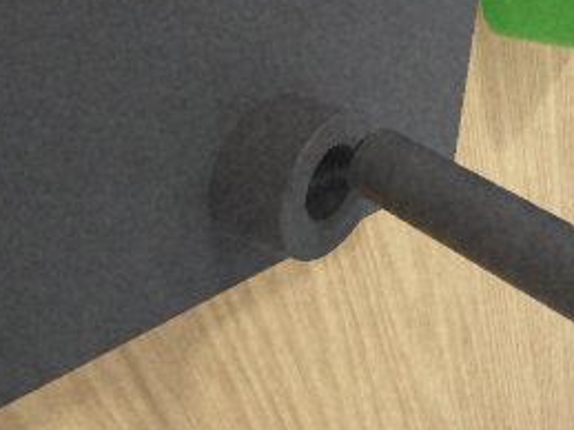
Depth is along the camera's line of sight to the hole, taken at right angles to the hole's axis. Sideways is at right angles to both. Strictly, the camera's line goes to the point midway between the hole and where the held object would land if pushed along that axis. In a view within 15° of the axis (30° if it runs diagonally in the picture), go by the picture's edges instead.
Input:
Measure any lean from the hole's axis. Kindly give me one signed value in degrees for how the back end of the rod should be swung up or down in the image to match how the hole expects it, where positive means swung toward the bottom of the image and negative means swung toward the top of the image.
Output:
-11°
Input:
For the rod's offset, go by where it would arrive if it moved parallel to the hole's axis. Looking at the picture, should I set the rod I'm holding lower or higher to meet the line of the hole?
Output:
lower
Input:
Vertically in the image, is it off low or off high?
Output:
High
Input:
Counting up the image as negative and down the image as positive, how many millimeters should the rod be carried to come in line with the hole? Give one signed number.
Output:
+4.6 mm
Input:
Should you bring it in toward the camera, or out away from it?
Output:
Out away from it
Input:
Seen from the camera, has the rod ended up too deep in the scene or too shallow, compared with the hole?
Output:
Too shallow
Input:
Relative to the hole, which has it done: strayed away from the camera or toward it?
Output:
toward
